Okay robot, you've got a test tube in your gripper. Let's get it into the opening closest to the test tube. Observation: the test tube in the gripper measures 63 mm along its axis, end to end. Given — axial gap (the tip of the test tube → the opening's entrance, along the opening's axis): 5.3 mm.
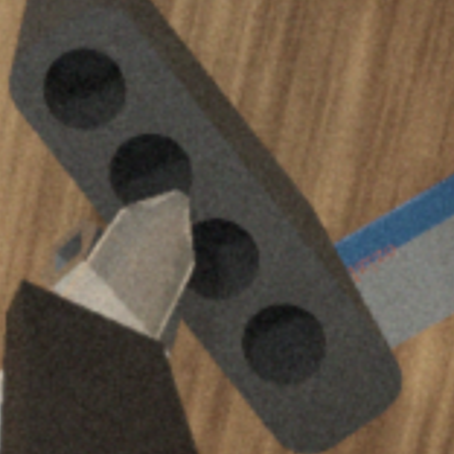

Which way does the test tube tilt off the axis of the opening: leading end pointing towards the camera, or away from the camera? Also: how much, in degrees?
towards, 1 deg

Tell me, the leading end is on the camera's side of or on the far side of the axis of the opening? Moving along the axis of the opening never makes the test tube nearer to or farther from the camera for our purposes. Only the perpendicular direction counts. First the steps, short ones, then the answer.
Leading end at (178, 200), opening at (150, 174)
Gap along the axis ≈ 5.3 mm
Pushed straight in, it lands at (175, 186)
Its miss has a component of 16.1 px away from the camera
Scale that way ≈ 4.65 px/mm
Offset = 16.1 / 4.65 = 3.5 mm
Final answer: far side

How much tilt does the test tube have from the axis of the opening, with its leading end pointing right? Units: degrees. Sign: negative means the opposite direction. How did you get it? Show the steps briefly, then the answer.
Leading end at (178, 200)
30 mm back along its center line: (118, 302)
If it were straight, that would be at (202, 299)
The difference has a component of 83.0 px left
At about 5.91 px/mm, that's 83.0 / 5.91 = 14.0 mm
Its rear end leans asin(14.0 / 30) = 28° that way, so its leading end points right
Final answer: 28

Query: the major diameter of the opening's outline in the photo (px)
84 px

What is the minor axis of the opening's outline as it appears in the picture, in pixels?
81 px

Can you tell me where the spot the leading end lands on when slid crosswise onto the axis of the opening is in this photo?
(153, 187)
